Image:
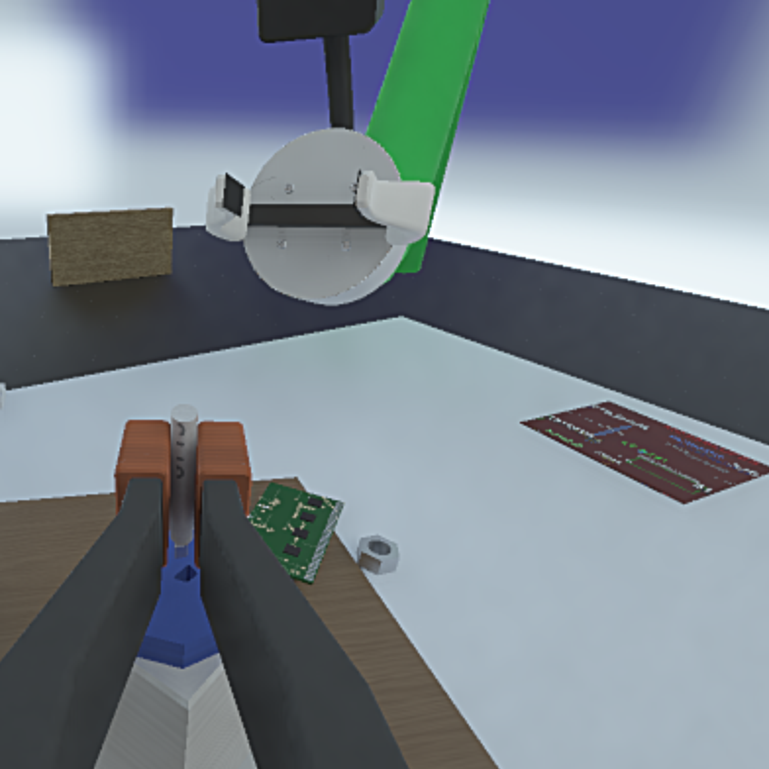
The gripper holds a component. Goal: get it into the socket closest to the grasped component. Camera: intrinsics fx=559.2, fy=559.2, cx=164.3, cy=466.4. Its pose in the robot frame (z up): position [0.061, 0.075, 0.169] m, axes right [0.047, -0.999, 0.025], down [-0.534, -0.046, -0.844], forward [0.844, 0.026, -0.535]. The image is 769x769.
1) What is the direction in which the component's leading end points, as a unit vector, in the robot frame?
[-0.02, -0.02, -1.00]
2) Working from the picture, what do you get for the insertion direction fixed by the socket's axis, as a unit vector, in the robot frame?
[0.00, 0.00, -1.00]
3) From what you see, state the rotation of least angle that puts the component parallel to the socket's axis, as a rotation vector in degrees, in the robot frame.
[1, -1, 0]
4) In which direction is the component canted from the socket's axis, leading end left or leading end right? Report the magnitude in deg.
1.4° right
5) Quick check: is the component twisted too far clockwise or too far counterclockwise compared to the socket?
counterclockwise
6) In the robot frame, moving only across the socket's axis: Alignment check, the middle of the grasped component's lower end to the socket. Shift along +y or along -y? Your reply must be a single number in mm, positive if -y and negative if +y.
1.5
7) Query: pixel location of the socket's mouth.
[186, 574]
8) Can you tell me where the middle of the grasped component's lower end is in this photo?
[181, 551]
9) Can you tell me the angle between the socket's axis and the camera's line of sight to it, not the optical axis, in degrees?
46.9
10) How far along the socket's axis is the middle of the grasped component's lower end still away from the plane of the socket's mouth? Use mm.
6.6 mm
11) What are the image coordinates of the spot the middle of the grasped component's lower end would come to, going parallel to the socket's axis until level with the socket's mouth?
[180, 573]
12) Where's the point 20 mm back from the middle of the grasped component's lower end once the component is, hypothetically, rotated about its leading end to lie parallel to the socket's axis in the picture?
[185, 476]
